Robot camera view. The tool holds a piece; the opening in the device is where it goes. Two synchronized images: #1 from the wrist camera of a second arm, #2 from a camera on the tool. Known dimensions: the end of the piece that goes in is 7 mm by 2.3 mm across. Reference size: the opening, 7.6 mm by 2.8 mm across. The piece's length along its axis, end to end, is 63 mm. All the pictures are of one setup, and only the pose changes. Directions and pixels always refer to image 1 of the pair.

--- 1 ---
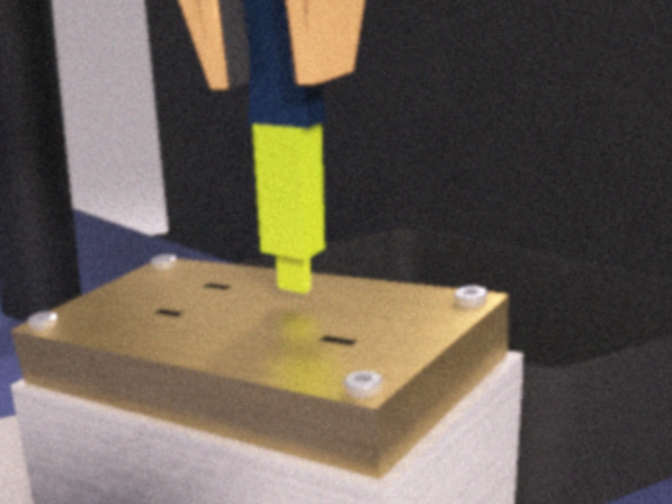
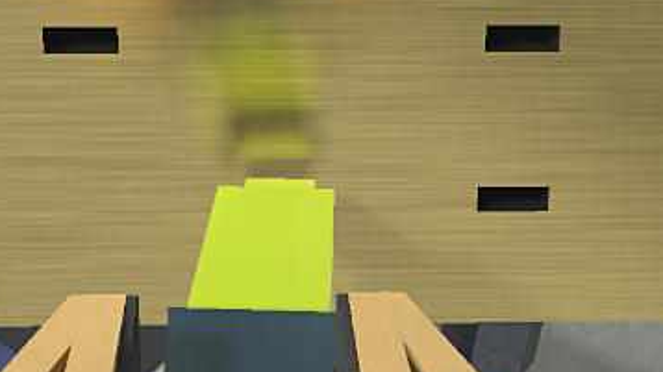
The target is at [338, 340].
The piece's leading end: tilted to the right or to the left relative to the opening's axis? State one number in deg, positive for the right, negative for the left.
-3
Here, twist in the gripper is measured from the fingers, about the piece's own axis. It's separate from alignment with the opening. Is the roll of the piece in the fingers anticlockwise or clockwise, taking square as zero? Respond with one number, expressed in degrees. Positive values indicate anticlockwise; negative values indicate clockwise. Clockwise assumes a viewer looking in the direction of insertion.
0
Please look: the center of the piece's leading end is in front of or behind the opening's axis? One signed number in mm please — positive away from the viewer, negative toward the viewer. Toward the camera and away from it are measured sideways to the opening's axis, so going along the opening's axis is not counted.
23.9
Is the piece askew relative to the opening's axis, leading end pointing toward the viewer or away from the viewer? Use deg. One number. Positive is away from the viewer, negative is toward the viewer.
4
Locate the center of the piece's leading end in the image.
[294, 288]

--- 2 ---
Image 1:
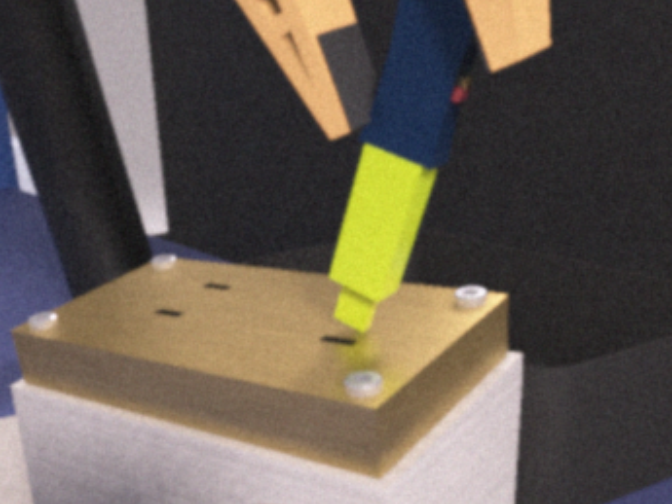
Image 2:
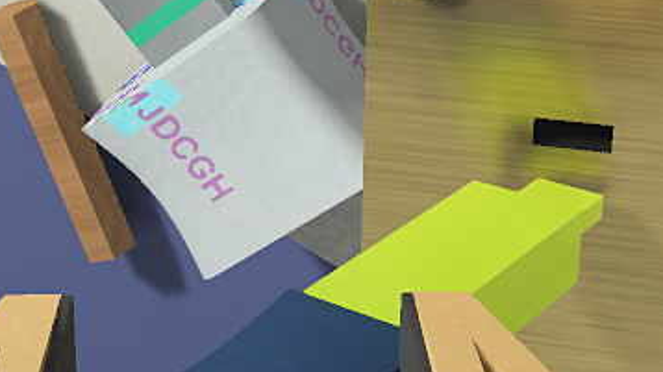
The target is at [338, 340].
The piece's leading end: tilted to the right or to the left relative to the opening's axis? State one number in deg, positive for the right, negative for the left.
-18
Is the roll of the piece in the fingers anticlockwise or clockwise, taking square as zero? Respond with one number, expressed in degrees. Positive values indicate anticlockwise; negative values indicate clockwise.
1
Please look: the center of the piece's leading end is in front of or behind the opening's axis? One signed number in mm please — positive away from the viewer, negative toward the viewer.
5.1
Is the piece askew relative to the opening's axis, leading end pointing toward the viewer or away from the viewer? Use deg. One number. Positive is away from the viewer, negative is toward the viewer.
10
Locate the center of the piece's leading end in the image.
[351, 322]

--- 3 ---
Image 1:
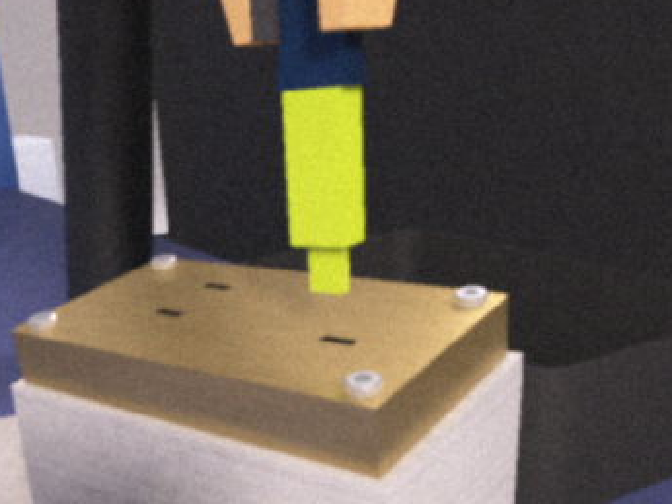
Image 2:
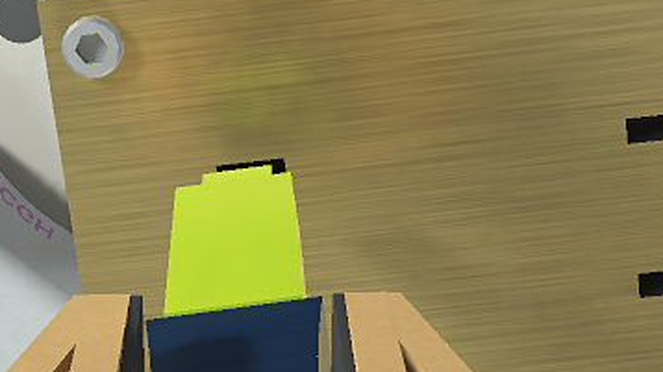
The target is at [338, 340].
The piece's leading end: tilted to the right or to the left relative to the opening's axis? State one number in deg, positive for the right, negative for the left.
-2
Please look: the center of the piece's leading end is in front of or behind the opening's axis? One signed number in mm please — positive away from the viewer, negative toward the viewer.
-2.3
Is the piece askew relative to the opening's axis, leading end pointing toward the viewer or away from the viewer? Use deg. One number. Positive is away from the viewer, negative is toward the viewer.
-7
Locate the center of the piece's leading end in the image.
[329, 291]

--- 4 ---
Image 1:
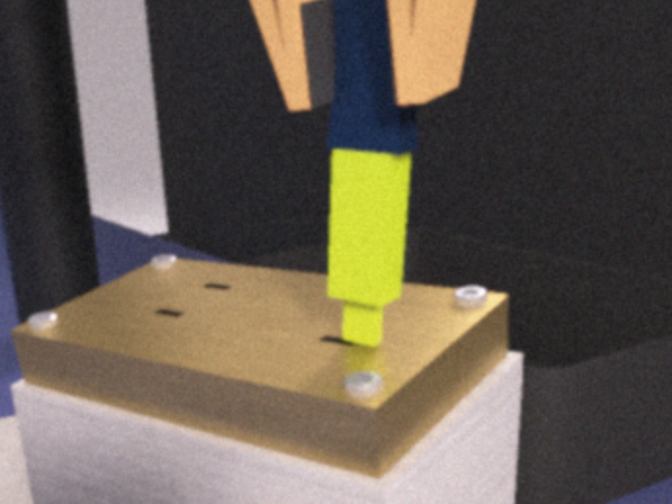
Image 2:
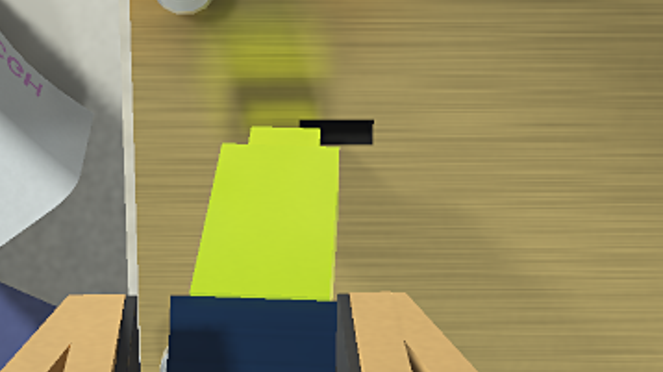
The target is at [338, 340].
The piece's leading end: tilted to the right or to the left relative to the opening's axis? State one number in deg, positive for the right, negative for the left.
-6
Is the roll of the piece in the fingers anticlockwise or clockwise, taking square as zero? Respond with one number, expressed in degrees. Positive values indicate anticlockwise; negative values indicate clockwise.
0
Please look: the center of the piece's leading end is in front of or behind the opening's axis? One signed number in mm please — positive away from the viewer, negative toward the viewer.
-2.5
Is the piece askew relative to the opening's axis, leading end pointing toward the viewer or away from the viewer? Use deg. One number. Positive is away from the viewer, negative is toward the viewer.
-2
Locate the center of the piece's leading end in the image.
[361, 341]

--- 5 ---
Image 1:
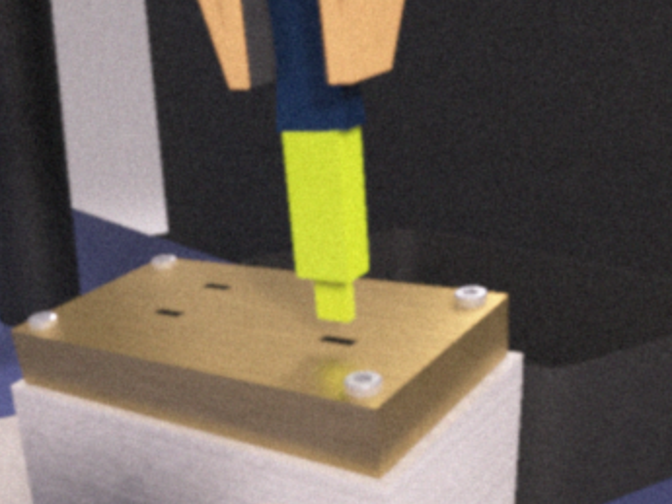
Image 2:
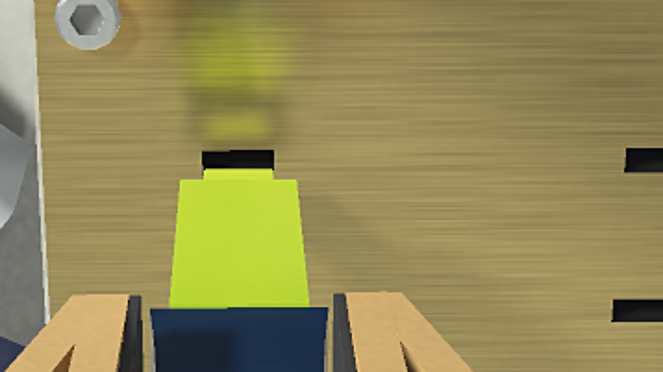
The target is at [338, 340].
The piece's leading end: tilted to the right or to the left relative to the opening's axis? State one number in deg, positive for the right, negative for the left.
0
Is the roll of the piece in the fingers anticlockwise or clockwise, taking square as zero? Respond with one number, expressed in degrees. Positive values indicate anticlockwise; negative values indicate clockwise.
0
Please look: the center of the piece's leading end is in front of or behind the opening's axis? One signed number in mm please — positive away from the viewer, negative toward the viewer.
0.0
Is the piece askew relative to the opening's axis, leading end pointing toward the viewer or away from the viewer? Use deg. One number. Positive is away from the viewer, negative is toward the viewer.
0
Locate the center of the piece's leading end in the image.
[336, 318]
